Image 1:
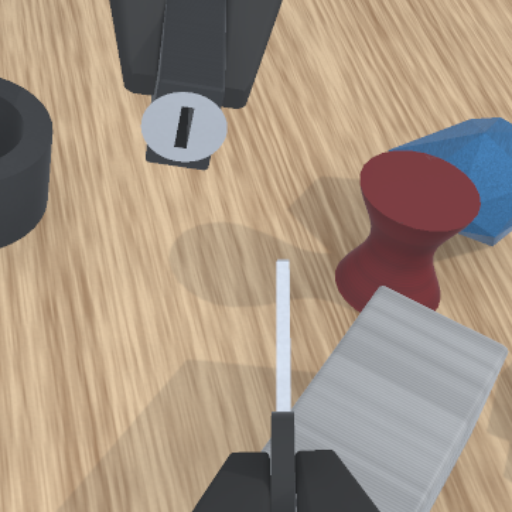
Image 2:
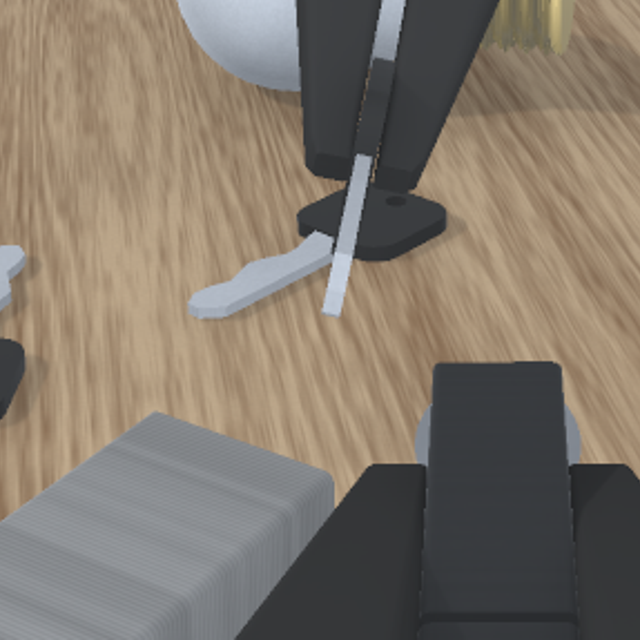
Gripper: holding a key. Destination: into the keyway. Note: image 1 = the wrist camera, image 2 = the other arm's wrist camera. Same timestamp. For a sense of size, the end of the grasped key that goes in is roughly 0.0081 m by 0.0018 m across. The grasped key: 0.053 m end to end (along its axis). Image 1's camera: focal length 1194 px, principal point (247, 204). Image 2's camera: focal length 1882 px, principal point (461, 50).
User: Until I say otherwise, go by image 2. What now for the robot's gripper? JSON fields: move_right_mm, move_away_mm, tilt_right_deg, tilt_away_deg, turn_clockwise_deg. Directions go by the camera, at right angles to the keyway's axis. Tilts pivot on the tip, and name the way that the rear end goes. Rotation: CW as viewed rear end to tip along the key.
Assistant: {"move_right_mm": 16.0, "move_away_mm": -3.2, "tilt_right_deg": -1, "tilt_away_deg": -5, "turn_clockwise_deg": 13}
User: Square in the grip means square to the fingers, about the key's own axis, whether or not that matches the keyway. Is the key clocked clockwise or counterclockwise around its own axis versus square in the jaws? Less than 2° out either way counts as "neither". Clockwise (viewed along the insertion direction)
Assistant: neither
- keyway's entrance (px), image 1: (184, 127)
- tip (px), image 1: (283, 265)
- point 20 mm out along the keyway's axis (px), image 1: (179, 206)
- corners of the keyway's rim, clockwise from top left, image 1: (181, 105), (194, 107), (186, 148), (173, 146)
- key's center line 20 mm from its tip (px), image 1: (283, 373)
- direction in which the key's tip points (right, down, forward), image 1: [0.02, -0.70, 0.71]
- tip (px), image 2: (333, 302)
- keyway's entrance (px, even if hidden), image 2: (497, 446)
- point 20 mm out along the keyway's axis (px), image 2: (497, 327)
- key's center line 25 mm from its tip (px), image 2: (352, 208)
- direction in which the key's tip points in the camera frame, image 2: [-0.02, 0.29, -0.96]
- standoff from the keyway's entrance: 28.0 mm
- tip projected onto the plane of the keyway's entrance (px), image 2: (307, 464)
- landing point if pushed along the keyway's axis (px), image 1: (278, 150)
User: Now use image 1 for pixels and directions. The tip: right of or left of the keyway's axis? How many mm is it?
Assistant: 15.6 mm right
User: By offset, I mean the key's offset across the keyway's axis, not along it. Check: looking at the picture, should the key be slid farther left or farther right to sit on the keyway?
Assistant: Farther left
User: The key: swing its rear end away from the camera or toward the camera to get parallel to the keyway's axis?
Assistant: toward
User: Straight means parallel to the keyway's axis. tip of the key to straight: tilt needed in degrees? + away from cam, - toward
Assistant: +4°
